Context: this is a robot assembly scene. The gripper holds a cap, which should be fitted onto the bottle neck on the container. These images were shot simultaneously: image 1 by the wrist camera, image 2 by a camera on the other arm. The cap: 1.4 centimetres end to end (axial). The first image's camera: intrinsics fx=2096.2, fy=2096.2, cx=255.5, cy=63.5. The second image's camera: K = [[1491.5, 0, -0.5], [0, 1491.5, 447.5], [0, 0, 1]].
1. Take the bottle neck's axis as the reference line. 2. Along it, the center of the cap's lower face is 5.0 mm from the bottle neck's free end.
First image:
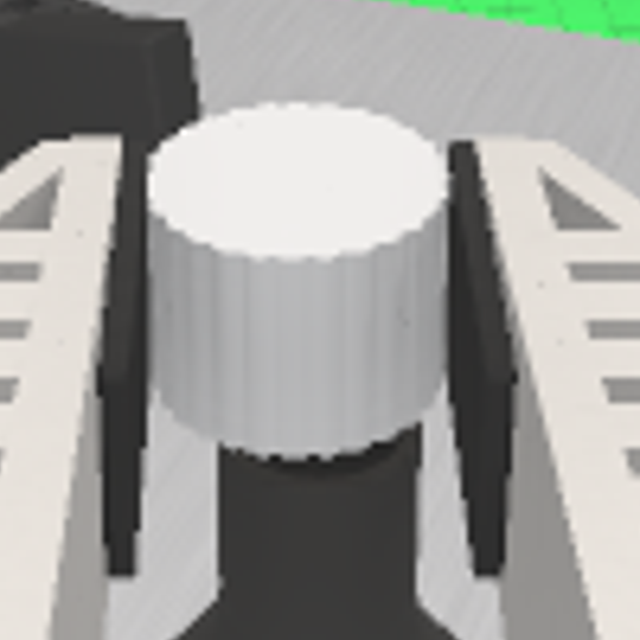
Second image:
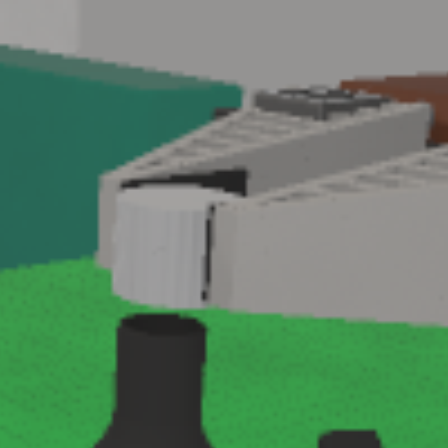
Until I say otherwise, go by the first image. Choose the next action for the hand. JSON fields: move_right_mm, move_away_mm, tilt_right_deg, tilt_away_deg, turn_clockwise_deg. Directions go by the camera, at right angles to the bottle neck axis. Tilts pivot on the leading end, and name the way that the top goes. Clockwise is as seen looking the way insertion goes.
{"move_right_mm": 1.4, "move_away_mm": 0.8, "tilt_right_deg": 1, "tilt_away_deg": 0, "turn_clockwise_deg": 0}
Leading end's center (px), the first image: [297, 366]
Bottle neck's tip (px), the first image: [318, 424]
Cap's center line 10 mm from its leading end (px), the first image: [296, 227]
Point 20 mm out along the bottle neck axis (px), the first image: [321, 147]
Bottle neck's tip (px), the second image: [162, 324]
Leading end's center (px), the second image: [174, 292]
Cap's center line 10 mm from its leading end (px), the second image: [179, 223]
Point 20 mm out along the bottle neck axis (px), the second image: [170, 186]
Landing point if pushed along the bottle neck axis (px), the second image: [172, 325]
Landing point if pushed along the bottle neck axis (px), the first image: [297, 432]
